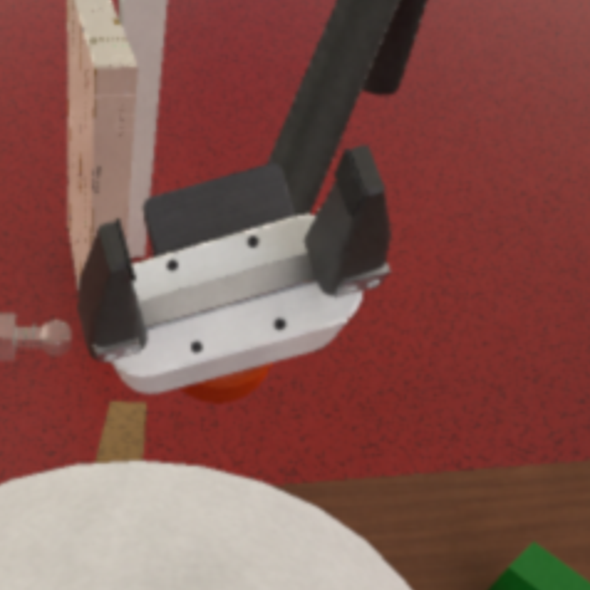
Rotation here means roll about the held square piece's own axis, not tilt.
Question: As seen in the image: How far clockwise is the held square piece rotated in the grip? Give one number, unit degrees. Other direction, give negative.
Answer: 0
